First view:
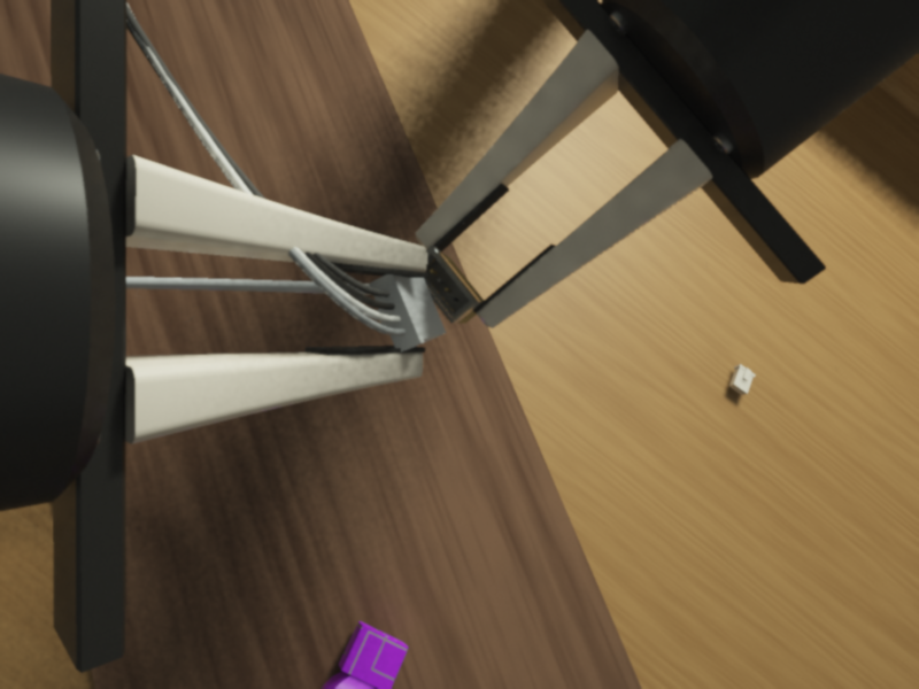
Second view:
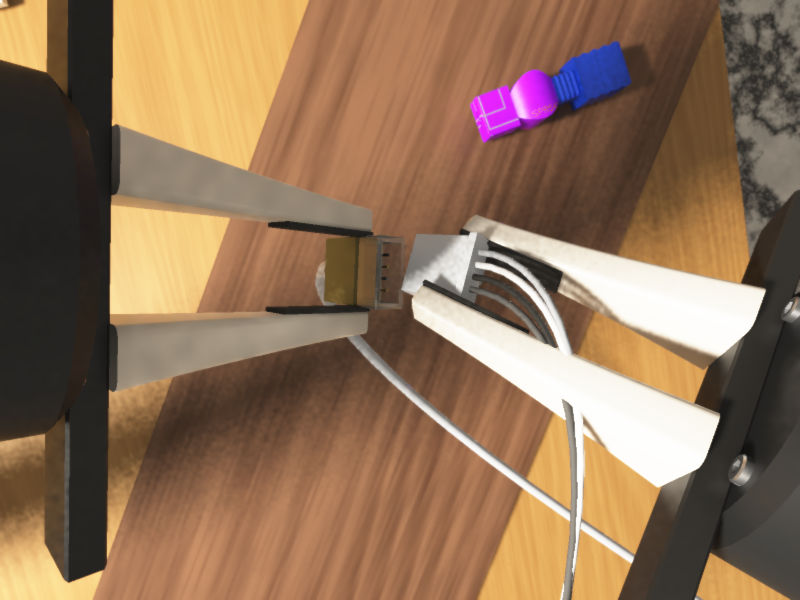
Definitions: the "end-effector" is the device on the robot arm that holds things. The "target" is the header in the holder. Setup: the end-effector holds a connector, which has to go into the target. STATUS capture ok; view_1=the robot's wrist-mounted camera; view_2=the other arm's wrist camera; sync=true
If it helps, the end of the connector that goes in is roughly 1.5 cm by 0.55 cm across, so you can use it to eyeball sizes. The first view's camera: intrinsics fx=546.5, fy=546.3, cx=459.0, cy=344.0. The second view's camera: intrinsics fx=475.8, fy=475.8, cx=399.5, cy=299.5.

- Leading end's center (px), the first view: (425, 309)
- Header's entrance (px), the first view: (441, 284)
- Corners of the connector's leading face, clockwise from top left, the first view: (404, 285), (423, 276), (446, 332), (427, 341)
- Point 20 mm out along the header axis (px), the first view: (425, 277)
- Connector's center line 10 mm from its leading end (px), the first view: (410, 311)
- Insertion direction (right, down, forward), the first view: [0.14, -0.04, 0.99]
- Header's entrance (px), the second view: (391, 272)
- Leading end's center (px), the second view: (414, 265)
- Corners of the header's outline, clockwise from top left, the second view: (383, 241), (401, 243), (399, 303), (380, 303)
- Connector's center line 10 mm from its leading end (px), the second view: (445, 267)
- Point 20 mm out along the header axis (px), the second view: (446, 275)
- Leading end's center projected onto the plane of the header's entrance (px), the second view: (413, 265)
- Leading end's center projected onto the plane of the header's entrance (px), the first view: (426, 309)
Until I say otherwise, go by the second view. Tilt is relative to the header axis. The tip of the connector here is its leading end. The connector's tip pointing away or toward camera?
toward
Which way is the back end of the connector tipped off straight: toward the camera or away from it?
The back end is tipped away from the camera.
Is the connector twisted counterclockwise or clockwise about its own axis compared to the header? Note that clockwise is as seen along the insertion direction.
Clockwise
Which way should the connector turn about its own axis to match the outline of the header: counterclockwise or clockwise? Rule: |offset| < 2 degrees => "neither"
Counterclockwise
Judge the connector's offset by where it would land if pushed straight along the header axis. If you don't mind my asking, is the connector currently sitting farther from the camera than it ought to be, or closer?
farther
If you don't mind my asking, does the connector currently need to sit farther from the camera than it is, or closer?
closer
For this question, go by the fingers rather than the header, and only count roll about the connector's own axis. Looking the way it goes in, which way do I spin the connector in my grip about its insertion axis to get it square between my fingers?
Clockwise
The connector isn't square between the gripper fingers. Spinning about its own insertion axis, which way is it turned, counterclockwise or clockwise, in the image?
counterclockwise
